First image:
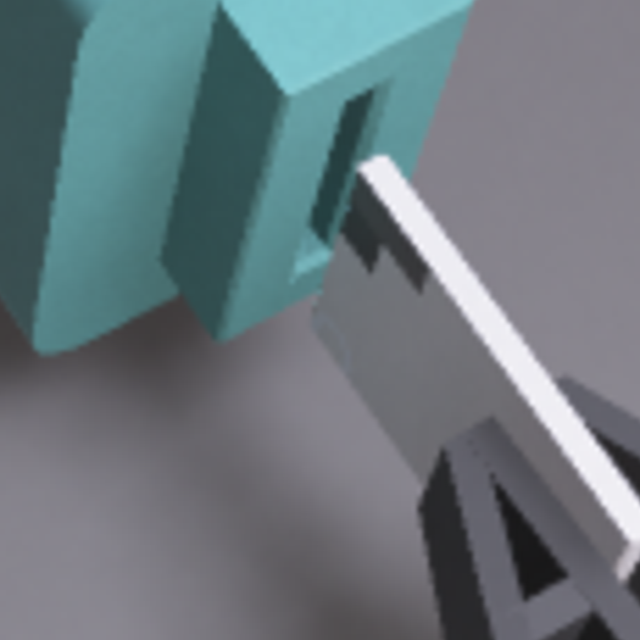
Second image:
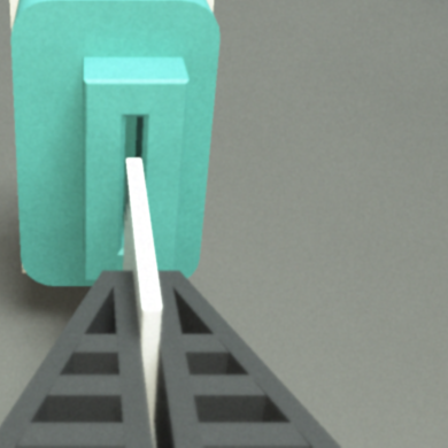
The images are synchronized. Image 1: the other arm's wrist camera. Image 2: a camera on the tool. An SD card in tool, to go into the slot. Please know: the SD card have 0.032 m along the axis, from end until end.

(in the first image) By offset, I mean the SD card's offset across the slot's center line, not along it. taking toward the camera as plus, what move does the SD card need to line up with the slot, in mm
+5 mm
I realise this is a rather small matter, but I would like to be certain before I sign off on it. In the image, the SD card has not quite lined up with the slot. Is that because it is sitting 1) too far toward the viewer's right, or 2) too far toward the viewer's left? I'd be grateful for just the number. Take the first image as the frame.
2
